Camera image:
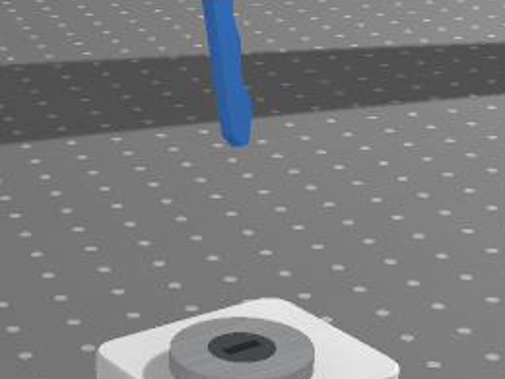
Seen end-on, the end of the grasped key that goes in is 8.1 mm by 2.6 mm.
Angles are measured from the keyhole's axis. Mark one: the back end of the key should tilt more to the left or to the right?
right

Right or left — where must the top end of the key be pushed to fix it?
It must be pushed to the right.

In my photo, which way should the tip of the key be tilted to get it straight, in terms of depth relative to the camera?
Away from the camera

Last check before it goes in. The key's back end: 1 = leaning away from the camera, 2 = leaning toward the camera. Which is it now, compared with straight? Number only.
1

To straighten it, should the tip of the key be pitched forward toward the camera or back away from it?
The tip should be pitched back away from the camera.

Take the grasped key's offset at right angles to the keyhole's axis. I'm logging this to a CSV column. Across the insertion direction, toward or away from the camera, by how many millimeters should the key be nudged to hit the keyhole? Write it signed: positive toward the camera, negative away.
13.3

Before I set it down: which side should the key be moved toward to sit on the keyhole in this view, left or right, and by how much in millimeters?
Right, 1.4 millimeters

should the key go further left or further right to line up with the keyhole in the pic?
further right

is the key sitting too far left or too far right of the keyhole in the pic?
too far left
